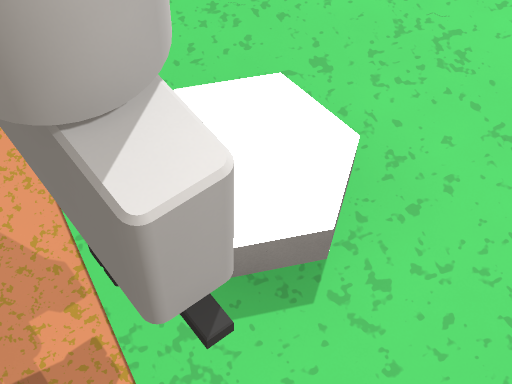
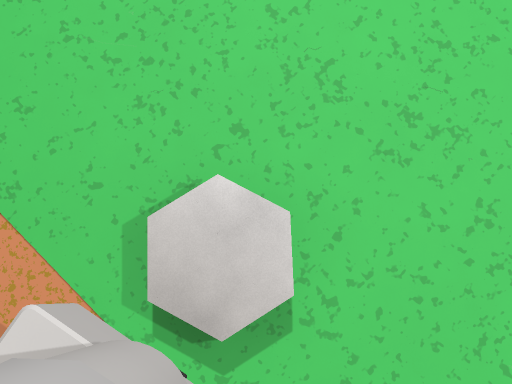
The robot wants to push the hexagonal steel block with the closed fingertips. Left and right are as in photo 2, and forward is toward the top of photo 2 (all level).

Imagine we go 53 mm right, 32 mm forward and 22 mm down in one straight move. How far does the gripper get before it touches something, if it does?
About 25 mm
